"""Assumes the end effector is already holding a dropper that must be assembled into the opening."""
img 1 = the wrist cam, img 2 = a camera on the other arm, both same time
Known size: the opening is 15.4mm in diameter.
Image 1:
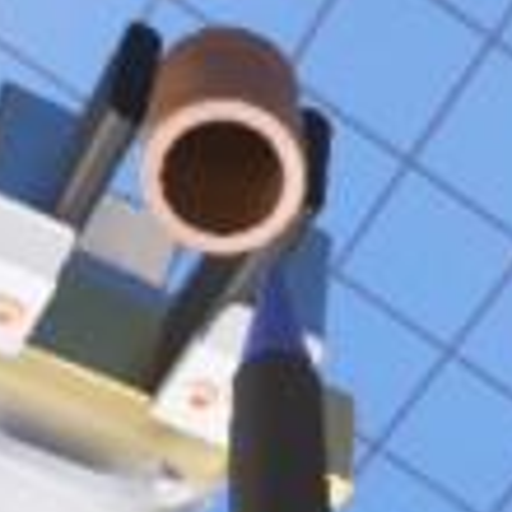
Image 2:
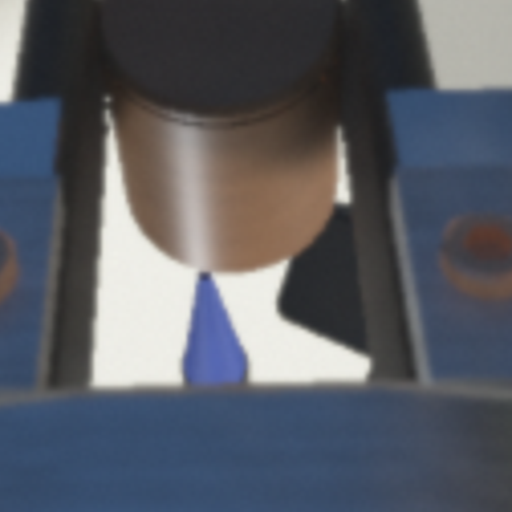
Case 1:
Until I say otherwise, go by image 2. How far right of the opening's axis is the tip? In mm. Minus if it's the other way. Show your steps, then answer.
Tip at (204, 274), opening at (230, 178)
Gap along the axis ≈ 29.0 mm
Pushed straight in, it lands at (188, 135)
Its miss has a component of 38.0 px left
Scale that way ≈ 10.37 px/mm
Offset = 38.0 / 10.37 = 3.7 mm
Final answer: -3.7
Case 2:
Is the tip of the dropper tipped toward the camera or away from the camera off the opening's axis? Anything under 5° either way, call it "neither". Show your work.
Tip at (204, 274)
30 mm back along its center line: (216, 382)
If it were straight, that would be at (217, 382)
The difference has a component of 0.0 px toward the camera
At about 7.51 px/mm, that's 0.0 / 7.51 = 0.0 mm
Its back end leans asin(0.0 / 30) = 0° that way
Final answer: neither
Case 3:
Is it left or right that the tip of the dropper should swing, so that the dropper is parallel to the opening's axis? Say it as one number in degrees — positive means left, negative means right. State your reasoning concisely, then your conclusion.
Tip at (204, 274)
30 mm back along its center line: (216, 382)
If it were straight, that would be at (217, 382)
The difference has a component of 0.0 px left
At about 7.74 px/mm, that's 0.0 / 7.74 = 0.0 mm
Its back end leans asin(0.0 / 30) = 0° that way
Final answer: 0
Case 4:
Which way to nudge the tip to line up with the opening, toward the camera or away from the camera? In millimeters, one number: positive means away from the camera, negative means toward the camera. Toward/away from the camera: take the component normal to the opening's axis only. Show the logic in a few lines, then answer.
Tip at (204, 274), opening at (230, 178)
Gap along the axis ≈ 29.0 mm
Pushed straight in, it lands at (188, 135)
Its miss has a component of 46.0 px away from the camera
Scale that way ≈ 8.95 px/mm
Offset = 46.0 / 8.95 = 5.1 mm
Final answer: -5.1
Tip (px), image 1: (273, 269)
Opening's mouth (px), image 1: (222, 179)
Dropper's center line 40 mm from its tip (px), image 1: (278, 481)
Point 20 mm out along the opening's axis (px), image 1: (219, 252)
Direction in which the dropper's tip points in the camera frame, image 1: [-0.01, -0.58, 0.82]
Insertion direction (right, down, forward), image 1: [-0.01, -0.58, 0.82]
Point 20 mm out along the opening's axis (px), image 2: (238, 275)
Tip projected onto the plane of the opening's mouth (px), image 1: (270, 160)
